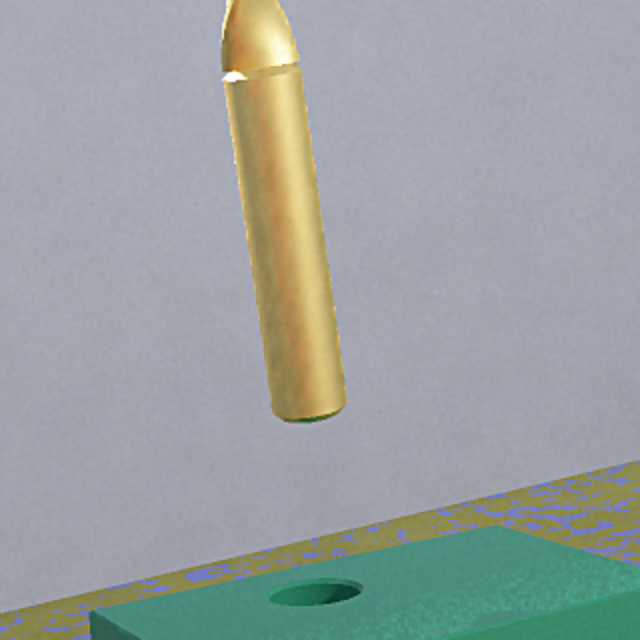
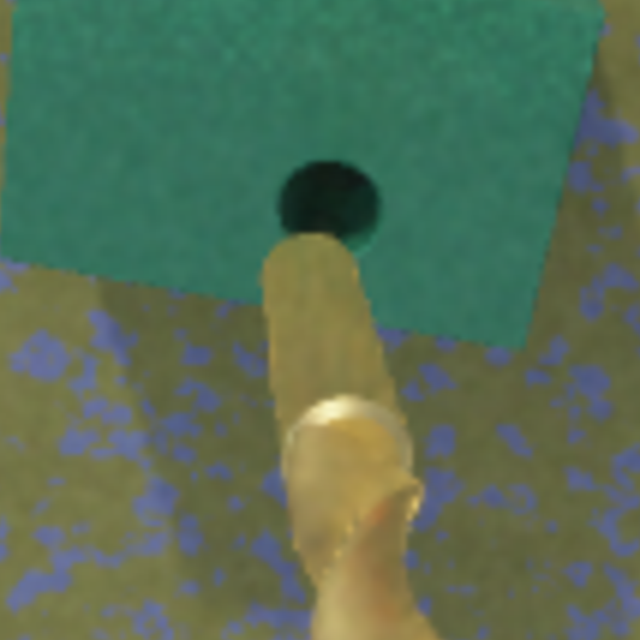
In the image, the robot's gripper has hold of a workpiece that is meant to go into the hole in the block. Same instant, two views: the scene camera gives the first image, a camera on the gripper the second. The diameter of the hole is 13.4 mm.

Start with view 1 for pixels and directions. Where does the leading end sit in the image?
(310, 413)
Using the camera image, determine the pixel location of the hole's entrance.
(314, 591)
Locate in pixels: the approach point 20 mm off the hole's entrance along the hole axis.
(303, 456)
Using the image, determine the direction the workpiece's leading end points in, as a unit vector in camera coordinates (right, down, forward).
[0.14, 0.98, 0.15]
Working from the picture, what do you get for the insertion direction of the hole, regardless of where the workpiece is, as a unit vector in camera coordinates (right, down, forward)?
[0.08, 1.00, 0.02]
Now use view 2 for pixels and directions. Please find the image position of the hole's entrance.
(329, 212)
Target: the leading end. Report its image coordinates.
(309, 277)
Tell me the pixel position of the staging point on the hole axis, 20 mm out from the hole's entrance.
(320, 267)
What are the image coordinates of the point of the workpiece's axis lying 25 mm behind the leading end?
(325, 353)
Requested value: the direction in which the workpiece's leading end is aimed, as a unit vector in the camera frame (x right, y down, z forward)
[-0.13, -0.40, 0.91]
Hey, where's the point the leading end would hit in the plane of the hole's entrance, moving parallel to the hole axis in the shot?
(322, 202)
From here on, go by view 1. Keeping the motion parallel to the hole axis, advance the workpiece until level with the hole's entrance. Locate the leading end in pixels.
(324, 591)
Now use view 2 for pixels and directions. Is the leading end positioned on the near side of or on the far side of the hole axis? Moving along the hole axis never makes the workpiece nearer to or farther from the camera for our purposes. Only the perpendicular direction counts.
near side
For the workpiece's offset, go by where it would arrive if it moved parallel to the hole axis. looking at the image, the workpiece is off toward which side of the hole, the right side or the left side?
the left side
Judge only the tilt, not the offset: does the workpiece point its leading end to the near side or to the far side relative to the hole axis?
far side
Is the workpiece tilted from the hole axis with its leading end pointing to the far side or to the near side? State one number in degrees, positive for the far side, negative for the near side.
5
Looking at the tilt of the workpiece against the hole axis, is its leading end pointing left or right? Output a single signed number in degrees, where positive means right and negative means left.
-7
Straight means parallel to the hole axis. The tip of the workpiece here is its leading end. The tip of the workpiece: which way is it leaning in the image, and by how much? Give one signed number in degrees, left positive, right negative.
7°
